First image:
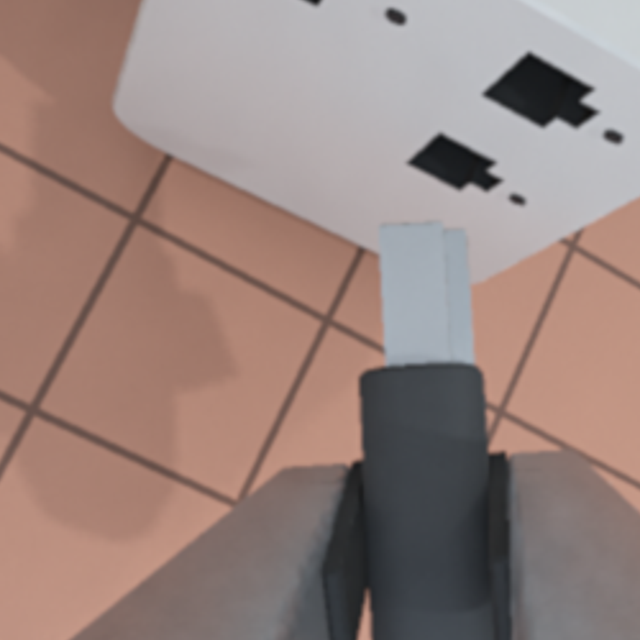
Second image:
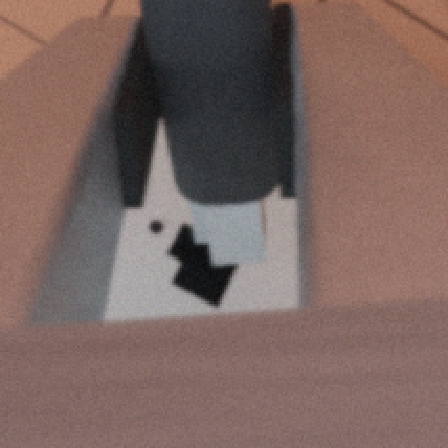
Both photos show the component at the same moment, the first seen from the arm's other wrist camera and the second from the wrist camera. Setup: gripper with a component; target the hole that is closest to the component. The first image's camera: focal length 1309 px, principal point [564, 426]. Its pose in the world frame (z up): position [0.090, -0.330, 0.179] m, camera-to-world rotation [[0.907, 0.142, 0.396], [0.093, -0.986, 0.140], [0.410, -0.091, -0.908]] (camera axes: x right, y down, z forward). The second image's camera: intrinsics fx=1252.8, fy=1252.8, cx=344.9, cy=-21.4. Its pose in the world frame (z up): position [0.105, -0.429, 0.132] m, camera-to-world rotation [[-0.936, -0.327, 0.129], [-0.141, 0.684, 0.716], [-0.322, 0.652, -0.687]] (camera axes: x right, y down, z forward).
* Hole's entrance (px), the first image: [450, 163]
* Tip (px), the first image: [415, 236]
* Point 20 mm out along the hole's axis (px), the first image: [385, 328]
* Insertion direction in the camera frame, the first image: [0.32, -0.92, 0.24]
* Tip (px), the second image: [239, 224]
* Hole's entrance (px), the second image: [212, 258]
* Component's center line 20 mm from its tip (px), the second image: [225, 127]
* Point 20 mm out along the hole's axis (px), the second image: [261, 189]
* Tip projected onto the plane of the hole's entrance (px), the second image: [218, 254]
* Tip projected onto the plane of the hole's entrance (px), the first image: [444, 163]
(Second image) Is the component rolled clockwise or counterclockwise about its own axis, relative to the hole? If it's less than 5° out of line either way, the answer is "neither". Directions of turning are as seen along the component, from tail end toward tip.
Counterclockwise
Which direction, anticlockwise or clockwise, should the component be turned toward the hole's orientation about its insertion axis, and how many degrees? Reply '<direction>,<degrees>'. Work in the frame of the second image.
clockwise,23.1
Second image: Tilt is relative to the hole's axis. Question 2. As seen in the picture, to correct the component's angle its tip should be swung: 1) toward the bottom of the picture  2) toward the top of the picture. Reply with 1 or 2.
2
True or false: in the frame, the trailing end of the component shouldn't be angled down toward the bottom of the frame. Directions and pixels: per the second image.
False
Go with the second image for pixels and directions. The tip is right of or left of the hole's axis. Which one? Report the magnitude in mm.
1 mm right
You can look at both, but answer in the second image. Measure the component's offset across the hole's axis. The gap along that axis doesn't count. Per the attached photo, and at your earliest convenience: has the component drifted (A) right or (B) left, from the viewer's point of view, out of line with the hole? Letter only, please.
A
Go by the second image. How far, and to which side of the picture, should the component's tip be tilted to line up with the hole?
22.9° to the left
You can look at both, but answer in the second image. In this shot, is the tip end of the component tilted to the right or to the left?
It's tilted to the right.
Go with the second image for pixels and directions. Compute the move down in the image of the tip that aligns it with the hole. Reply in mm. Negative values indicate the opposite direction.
1
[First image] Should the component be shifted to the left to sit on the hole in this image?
No
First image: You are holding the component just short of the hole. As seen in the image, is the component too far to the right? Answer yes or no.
No
